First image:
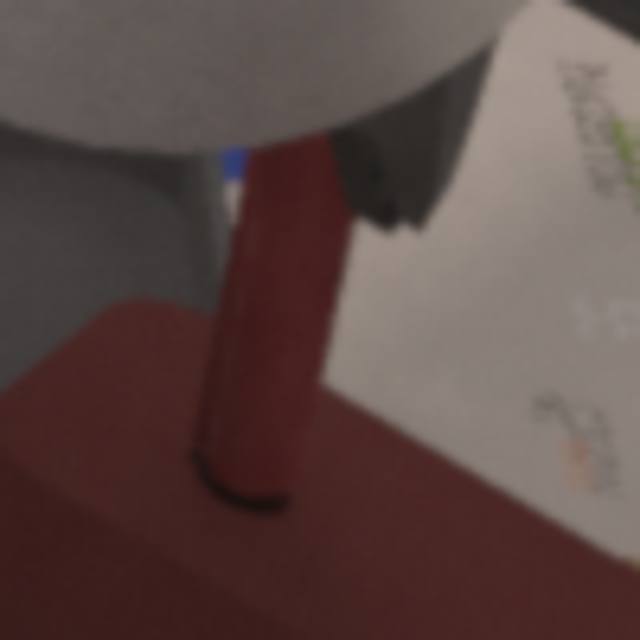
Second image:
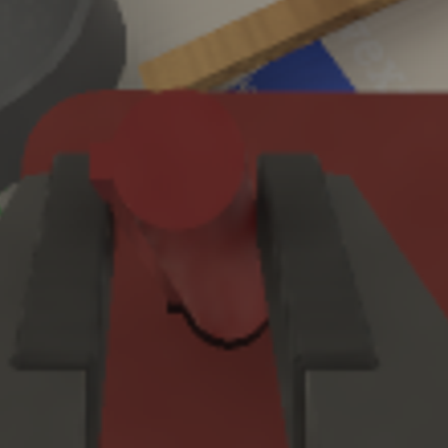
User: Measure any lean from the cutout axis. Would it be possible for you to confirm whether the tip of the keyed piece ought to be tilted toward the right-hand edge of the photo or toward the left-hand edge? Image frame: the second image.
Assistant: It ought to be tilted toward the left-hand edge.

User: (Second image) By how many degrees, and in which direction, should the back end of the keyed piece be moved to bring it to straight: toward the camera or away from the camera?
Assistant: 17°, away from the camera
